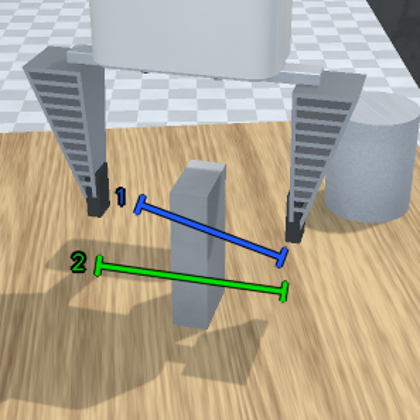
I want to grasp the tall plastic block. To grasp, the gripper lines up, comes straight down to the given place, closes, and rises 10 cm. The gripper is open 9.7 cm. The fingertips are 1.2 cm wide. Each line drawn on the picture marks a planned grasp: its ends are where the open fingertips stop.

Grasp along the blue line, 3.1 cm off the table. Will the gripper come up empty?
Yes.
